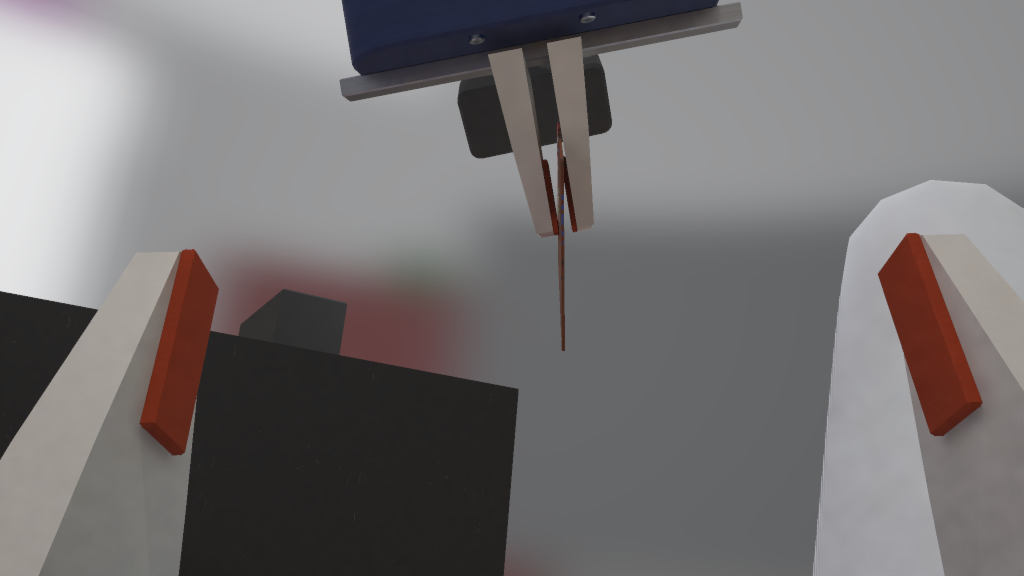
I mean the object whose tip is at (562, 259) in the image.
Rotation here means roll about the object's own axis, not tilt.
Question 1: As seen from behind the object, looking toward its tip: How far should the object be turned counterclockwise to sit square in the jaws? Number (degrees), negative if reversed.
-9.1
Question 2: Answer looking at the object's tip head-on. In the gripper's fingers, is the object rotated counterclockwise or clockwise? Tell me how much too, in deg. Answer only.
Clockwise, 9.1°
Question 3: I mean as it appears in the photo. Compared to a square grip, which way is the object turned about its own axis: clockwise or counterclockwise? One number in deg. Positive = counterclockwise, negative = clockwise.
-9.1
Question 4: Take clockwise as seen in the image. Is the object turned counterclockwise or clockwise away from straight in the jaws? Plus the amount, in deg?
Clockwise, 9.1°
